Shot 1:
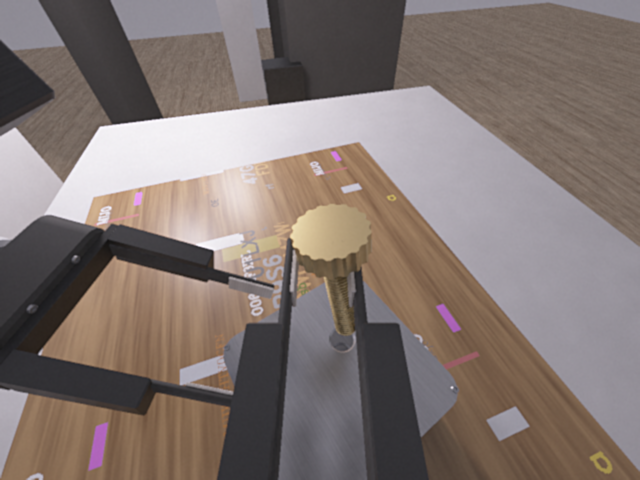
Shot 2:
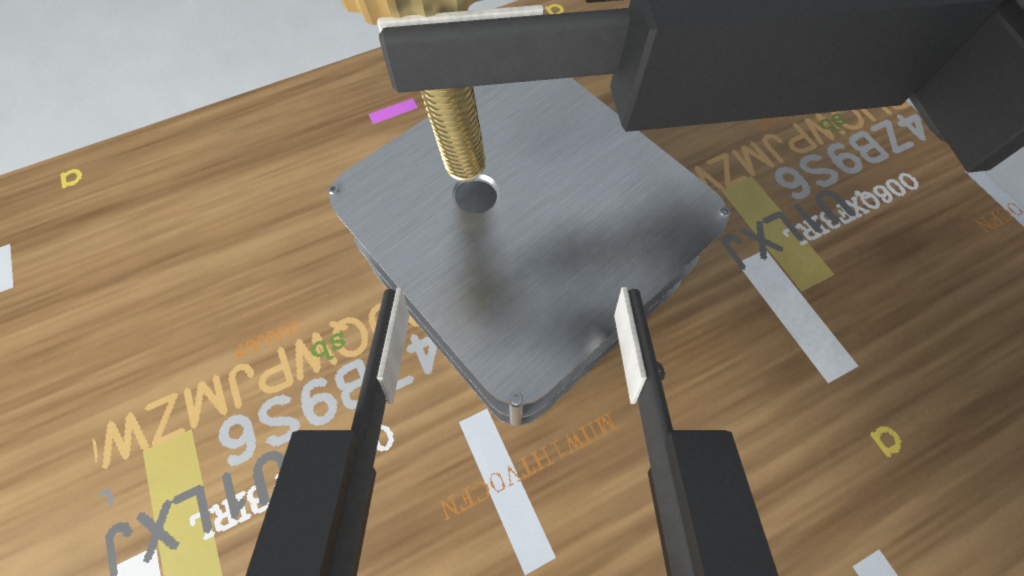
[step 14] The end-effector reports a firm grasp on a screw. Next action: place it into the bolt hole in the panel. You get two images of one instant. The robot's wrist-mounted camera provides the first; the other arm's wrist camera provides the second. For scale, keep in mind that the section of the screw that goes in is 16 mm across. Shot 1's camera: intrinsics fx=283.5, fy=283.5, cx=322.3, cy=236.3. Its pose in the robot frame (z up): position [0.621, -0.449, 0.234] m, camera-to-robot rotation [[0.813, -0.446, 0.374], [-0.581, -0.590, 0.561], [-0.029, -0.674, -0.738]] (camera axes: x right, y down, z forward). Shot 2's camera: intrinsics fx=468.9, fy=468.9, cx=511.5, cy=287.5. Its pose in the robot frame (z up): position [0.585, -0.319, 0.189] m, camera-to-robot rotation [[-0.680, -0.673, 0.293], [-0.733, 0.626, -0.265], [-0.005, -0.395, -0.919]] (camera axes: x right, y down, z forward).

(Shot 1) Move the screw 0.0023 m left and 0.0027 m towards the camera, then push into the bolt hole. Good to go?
No. Tilt the screw's back end 6° right and 2° towards the camera, pivoting on its leading end. Then make that move, and slide it straight in.
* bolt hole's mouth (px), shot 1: (342, 339)
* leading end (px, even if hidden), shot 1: (346, 325)
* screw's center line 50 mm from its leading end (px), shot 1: (339, 284)
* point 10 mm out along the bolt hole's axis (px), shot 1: (342, 333)
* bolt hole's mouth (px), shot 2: (475, 194)
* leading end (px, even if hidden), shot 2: (465, 163)
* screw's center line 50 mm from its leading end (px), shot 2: (441, 66)
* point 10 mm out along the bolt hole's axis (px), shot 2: (474, 179)
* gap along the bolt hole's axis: 0.0170 m
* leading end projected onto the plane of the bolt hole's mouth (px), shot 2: (469, 189)
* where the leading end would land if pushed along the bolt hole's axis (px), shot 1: (345, 335)
